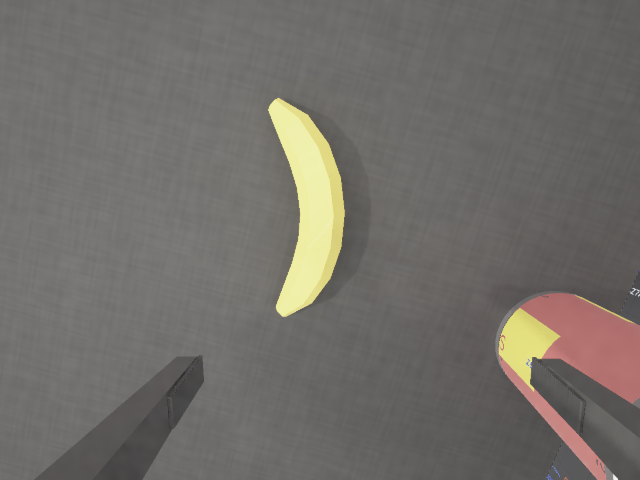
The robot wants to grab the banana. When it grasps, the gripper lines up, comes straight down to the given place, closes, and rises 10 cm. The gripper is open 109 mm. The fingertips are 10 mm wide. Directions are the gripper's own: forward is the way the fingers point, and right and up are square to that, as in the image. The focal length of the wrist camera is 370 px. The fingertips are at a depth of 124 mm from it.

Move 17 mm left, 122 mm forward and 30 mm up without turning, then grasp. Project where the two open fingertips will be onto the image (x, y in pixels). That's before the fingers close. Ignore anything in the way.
(238, 229) and (407, 228)

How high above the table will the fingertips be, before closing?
8 mm

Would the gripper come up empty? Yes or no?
No

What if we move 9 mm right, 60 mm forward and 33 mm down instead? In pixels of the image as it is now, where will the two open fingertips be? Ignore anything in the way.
(265, 367) and (481, 368)

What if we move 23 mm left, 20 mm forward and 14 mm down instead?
(165, 374) and (439, 376)

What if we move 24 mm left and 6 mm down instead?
(135, 383) and (455, 386)
